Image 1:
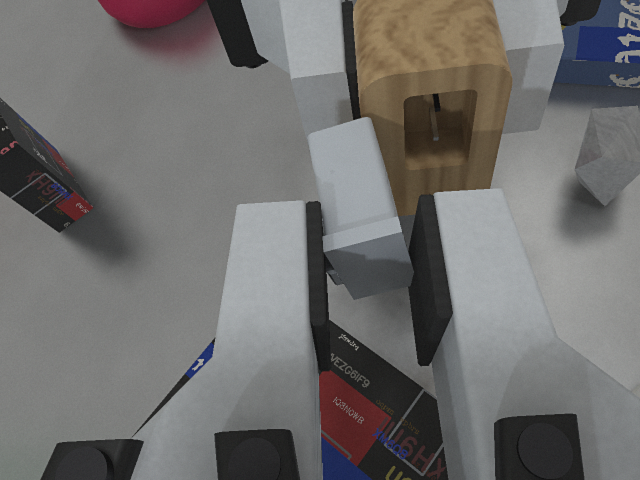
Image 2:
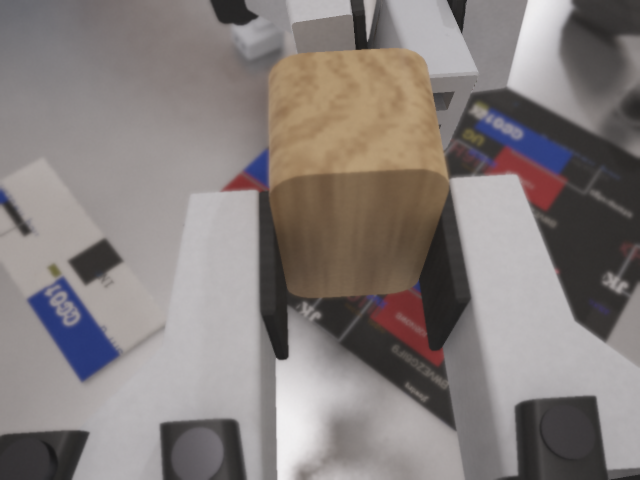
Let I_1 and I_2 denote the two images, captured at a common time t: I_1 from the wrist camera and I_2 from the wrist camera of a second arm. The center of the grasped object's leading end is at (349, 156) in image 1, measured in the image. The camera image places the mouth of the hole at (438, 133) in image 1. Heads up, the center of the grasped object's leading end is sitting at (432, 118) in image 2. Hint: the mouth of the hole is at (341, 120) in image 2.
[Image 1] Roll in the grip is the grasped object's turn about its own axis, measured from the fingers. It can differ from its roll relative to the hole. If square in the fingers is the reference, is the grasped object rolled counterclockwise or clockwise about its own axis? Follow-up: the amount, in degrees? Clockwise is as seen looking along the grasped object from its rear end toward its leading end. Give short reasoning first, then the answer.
Across its leading end, its midline runs from (320, 164) to (379, 147)
Square in the fingers, that would run from (319, 160) to (380, 151)
So it's rolled about 12° counterclockwise
Answer: 12° counterclockwise
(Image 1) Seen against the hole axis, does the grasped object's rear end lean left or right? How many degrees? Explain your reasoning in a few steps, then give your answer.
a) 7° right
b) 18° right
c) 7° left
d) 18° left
Leading end at (349, 156)
10 mm back along its center line: (363, 217)
If it were straight, that would be at (353, 217)
The difference has a component of 9.8 px right
At about 7.68 px/mm, that's 9.8 / 7.68 = 1.3 mm
Its rear end leans asin(1.3 / 10) = 7° that way, so its leading end points left
Answer: a
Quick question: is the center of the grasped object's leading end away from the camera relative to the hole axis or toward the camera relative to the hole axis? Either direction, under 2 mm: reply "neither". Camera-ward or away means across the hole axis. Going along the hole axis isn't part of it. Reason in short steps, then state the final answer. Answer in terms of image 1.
Image 1: leading end at (349, 156), hole at (438, 133)
Image 2: leading end at (432, 118), hole at (341, 120)
Let g be the gap along the axis, d the offset away from image 1's camera, and s the offset to the right in image 1
s ≈ -12.2 mm
In image 1 it looks 0.7 mm out along the axis: 0.78 g + 0.62 d + 0.06 s = 0.7
In image 2 it looks -0.8 mm out along the axis: 0.77 g - 0.63 d + 0.06 s = -0.8
Solving: g = 0.9 mm, d = 1.2 mm
Answer: neither
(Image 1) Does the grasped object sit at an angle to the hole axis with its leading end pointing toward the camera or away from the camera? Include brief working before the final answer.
If it were straight, the grasped object would be seen about 53° from end-on
It's seen about 54° from end-on
Its rear end leans 54 - 53 = 1° away from the camera, so its leading end points toward the camera
Answer: Toward
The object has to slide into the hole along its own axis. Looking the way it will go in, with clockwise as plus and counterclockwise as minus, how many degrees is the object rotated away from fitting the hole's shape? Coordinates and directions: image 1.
-7°
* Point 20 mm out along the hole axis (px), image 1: (459, 267)
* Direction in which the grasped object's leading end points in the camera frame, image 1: [-0.15, -0.87, 0.46]
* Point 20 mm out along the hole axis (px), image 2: (331, 11)
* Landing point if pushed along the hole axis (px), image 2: (433, 123)
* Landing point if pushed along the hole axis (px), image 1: (349, 150)
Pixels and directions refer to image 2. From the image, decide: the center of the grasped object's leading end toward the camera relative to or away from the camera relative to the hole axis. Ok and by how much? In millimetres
3.7 mm away
